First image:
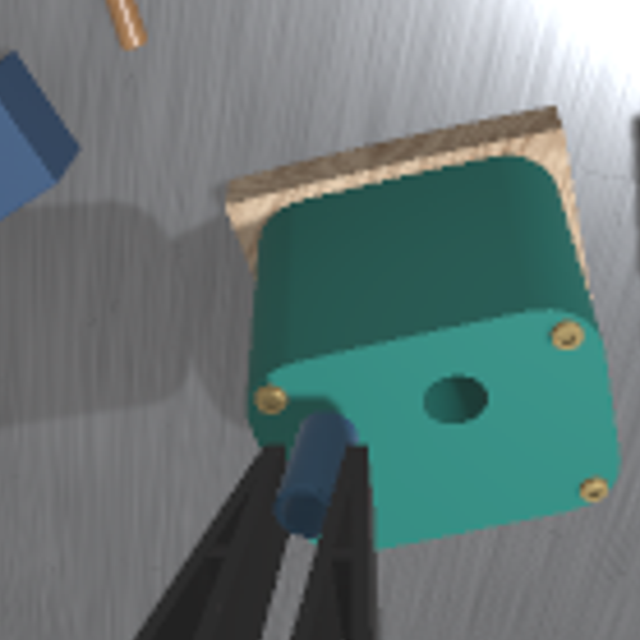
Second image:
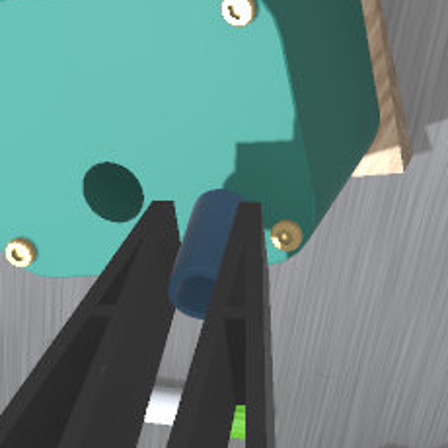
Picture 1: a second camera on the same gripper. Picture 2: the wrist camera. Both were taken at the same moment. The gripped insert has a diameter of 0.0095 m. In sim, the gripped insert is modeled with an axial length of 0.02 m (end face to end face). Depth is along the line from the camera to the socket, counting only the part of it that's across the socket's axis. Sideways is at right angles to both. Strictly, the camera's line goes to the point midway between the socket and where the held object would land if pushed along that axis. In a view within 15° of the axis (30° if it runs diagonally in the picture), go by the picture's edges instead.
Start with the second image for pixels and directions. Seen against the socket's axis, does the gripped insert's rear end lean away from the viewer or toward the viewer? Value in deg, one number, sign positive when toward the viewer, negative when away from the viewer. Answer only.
-2
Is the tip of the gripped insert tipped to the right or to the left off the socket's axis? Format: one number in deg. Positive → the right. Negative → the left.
-14
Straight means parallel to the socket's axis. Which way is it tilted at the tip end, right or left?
left
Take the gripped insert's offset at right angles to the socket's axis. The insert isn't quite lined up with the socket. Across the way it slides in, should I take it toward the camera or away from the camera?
away
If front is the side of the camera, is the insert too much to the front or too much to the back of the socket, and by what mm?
Too much to the front, 15 mm.
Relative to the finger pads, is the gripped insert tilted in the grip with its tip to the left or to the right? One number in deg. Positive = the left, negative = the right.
0
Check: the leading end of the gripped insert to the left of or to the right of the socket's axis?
right
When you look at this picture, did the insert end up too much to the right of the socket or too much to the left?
right
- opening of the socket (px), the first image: (455, 400)
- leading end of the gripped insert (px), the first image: (328, 436)
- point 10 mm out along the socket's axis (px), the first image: (461, 443)
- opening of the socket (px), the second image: (113, 192)
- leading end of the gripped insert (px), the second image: (223, 214)
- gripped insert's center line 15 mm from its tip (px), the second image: (206, 273)
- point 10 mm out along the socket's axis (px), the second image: (86, 216)
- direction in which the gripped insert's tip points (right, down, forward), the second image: [0.03, -0.61, 0.79]
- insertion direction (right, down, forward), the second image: [0.19, -0.44, 0.88]
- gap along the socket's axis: 5 mm
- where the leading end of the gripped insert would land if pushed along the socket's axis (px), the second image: (234, 201)
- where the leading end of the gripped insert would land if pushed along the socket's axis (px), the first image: (328, 413)
